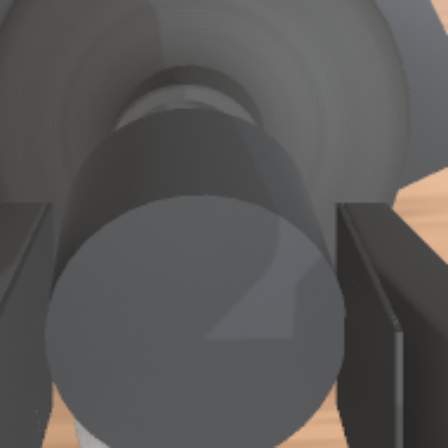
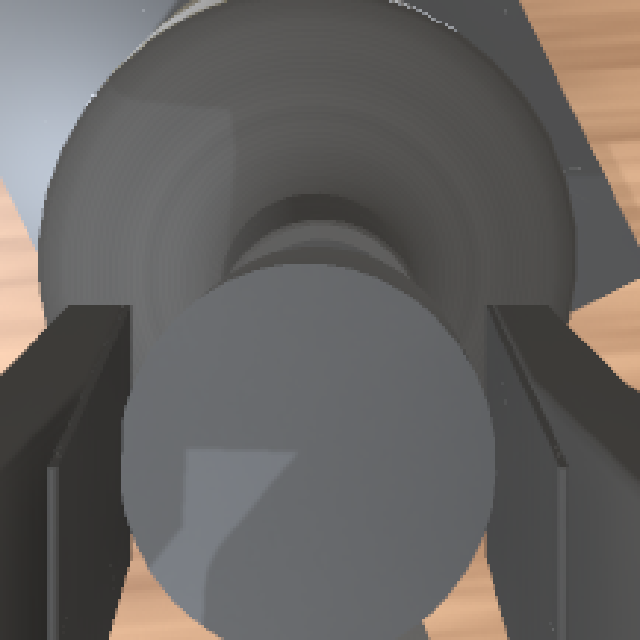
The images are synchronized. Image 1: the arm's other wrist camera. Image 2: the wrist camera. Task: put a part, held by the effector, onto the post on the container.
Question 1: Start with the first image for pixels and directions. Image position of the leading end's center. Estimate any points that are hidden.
(188, 225)
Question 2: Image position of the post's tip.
(185, 168)
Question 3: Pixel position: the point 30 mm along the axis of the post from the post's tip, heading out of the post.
(172, 240)
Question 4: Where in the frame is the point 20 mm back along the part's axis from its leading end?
(196, 325)
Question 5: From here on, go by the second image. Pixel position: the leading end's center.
(317, 406)
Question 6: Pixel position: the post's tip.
(320, 324)
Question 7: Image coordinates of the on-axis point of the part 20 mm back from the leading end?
(307, 452)
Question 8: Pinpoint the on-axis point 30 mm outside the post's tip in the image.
(336, 422)
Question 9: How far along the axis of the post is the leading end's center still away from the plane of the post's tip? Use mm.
25 mm
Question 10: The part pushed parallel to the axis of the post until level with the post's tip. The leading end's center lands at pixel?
(307, 326)
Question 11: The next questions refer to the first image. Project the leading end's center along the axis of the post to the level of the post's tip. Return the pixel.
(196, 167)
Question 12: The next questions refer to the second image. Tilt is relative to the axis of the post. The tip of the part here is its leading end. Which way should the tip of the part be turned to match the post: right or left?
Left
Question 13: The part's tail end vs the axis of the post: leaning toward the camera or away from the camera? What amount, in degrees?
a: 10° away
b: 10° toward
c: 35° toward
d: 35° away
b
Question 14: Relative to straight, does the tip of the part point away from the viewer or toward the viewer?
away
